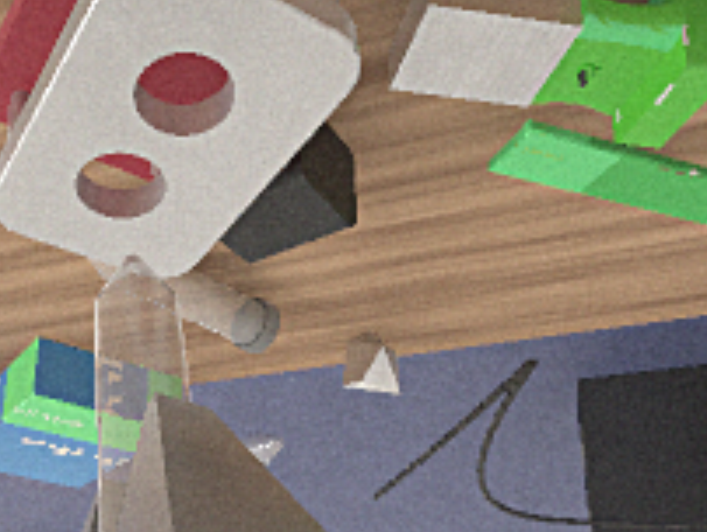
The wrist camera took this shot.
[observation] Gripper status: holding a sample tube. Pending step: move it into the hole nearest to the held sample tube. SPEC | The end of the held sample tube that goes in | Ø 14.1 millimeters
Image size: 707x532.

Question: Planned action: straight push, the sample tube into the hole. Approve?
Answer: Not yet. Tilt the sample tube's back end 2 degrees to the left and 14 degrees away from the viewer, pivoting on its tip. Move the sample tube 2.1 mm to the left and 5.4 mm away from the viewer. Then push it straight in.
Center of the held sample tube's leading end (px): [133, 262]
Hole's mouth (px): [120, 187]
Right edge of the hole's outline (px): [166, 188]
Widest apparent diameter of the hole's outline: 91 px
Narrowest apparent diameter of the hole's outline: 65 px
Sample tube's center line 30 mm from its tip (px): [142, 385]
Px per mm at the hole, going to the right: 5.3
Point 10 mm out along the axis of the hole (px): [120, 228]
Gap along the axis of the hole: 22.3 mm
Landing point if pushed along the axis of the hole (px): [132, 166]
